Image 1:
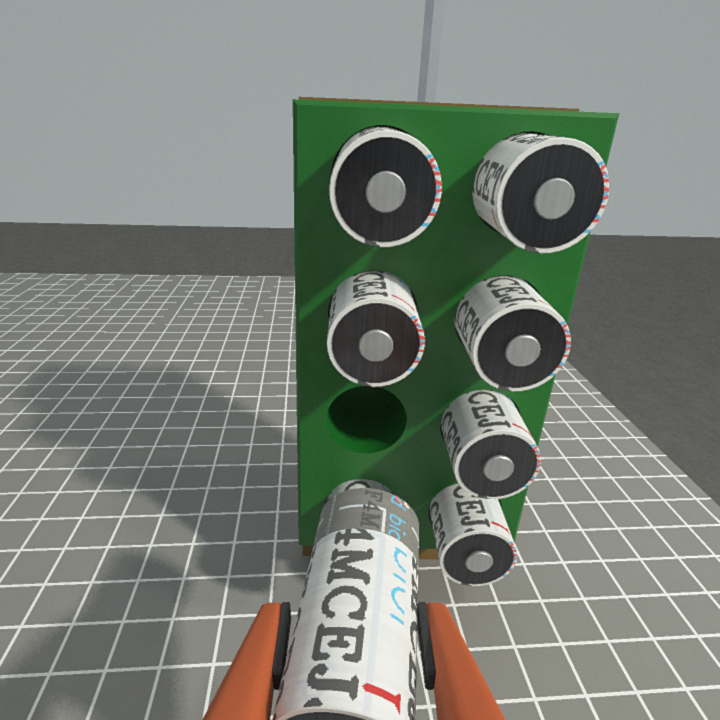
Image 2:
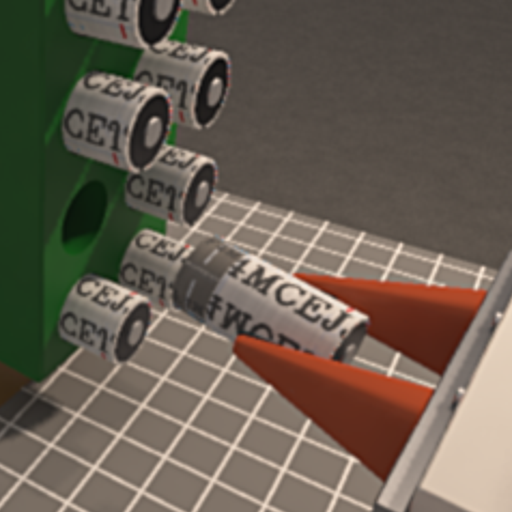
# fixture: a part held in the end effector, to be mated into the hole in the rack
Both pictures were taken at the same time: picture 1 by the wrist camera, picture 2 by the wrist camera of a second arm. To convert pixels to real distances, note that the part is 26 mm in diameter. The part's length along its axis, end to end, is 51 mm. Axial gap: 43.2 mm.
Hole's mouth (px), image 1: (366, 420)
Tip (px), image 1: (369, 523)
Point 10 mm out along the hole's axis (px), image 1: (367, 438)
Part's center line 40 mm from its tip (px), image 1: (348, 686)
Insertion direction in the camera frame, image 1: [0.00, -0.43, 0.90]
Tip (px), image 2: (196, 271)
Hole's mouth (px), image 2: (84, 218)
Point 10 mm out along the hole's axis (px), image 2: (109, 227)
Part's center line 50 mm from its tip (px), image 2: (343, 357)
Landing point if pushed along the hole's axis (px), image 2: (84, 226)
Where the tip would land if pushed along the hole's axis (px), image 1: (365, 428)
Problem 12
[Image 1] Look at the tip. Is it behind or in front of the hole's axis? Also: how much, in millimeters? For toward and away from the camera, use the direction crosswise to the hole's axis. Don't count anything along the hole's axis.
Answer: Behind, 3.3 mm
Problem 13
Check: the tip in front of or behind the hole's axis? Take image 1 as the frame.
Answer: Behind
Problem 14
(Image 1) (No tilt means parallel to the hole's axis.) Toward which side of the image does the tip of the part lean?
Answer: Right
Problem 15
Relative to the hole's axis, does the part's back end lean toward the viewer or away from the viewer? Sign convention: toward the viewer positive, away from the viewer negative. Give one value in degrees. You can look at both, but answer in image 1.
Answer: -4
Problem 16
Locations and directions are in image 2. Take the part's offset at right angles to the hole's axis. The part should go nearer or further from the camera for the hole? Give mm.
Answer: Nearer, 2.0 mm.
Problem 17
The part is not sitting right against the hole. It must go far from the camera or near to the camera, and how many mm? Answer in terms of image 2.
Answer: Near to the camera, by 2.0 mm.
